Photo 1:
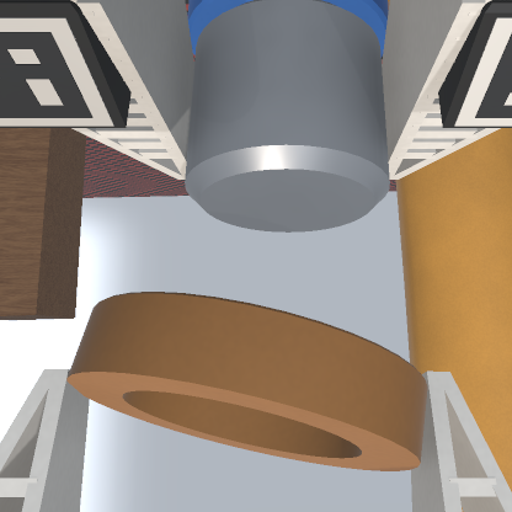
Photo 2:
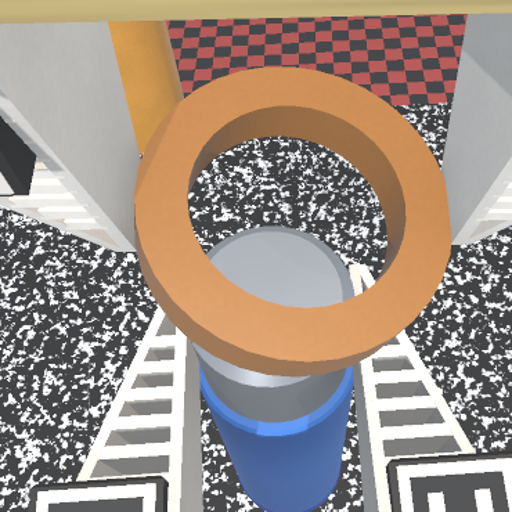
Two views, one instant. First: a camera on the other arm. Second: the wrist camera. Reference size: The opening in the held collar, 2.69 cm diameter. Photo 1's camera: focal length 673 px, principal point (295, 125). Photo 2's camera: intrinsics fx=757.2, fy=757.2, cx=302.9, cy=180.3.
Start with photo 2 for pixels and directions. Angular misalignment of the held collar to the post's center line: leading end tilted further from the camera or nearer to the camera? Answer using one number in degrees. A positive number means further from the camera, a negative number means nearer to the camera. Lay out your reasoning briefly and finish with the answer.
Leading end at (287, 226)
10 mm back along its center line: (302, 192)
If it were straight, that would be at (285, 186)
The difference has a component of 6.7 px nearer to the camera
At about 7.24 px/mm, that's 6.7 / 7.24 = 0.9 mm
Its back end leans asin(0.9 / 10) = 5° that way, so its leading end points further from the camera
So: 5
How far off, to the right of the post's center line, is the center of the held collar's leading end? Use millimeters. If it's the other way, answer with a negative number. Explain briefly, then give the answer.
Leading end at (287, 226), post at (269, 296)
Gap along the axis ≈ 17.9 mm
Pushed straight on, it lands at (291, 282)
Its miss has a component of 23.1 px to the right
Scale that way ≈ 6.69 px/mm
Offset = 23.1 / 6.69 = 3.5 mm
So: 3.5
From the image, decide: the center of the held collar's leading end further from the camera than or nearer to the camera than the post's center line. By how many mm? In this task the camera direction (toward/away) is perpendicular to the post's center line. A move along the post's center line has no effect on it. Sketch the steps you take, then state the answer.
Photo 2: leading end at (287, 226), post at (269, 296)
Photo 1: leading end at (257, 355), post at (287, 204)
Let g be the gap along the axis, d the offset away from photo 2's camera, and s the offset to the right in photo 2
s ≈ 3.5 mm
In photo 2 it looks 8.7 mm out along the axis: 0.39 g + 0.92 d - 0.04 s = 8.7
In photo 1 it looks 17.5 mm out along the axis: 0.93 g + 0.36 d + 0.02 s = 17.5
Solving: g = 18.0 mm, d = 2.0 mm
So: further, 2.0 mm
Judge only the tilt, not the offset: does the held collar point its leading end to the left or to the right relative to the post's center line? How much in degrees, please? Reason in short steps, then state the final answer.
Leading end at (287, 226)
10 mm back along its center line: (302, 192)
If it were straight, that would be at (285, 186)
The difference has a component of 16.7 px to the right
At about 8.42 px/mm, that's 16.7 / 8.42 = 2.0 mm
Its back end leans asin(2.0 / 10) = 12° that way, so its leading end points to the left
So: left, 12°
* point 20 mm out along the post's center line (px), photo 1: (286, 371)
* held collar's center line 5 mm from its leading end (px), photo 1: (247, 399)
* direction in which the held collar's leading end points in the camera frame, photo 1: [0.20, -0.82, 0.53]
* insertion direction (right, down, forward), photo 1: [0.00, -0.89, 0.46]
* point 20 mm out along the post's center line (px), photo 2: (261, 234)
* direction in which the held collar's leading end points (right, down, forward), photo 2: [-0.20, 0.45, 0.87]
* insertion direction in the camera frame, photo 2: [0.01, 0.52, 0.85]
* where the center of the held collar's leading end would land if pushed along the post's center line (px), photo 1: (261, 210)
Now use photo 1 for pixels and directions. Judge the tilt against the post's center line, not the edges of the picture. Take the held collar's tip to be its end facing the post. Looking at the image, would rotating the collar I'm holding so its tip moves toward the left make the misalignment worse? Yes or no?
No
